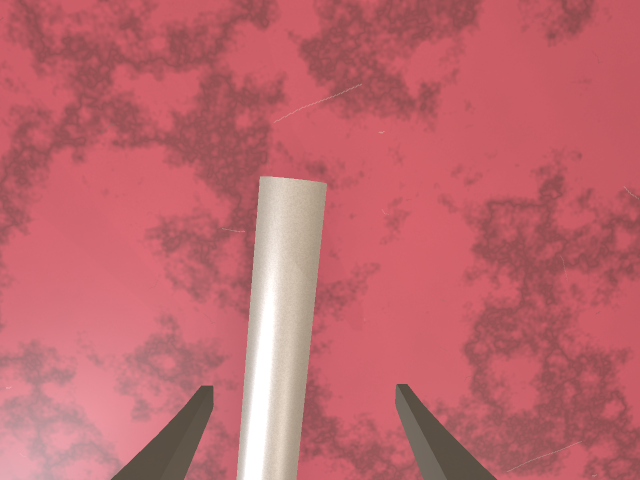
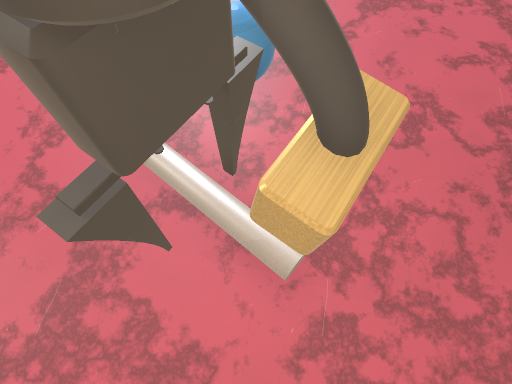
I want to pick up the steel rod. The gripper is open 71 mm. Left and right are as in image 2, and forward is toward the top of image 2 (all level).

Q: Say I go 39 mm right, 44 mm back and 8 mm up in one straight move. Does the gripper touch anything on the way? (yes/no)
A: no
